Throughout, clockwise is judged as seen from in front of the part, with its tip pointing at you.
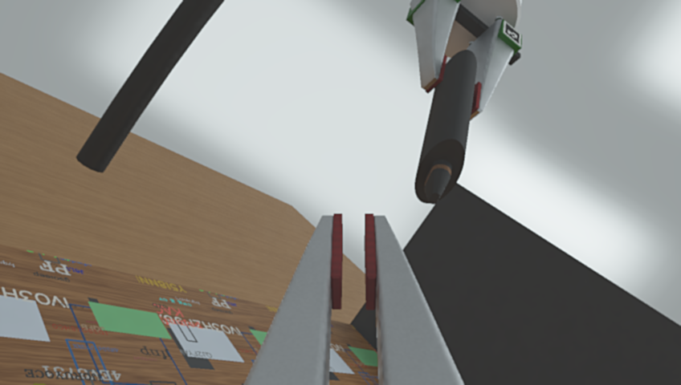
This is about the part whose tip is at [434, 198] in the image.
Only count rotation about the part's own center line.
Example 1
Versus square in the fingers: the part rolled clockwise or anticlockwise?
Anticlockwise
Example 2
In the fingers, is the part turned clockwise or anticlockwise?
Anticlockwise
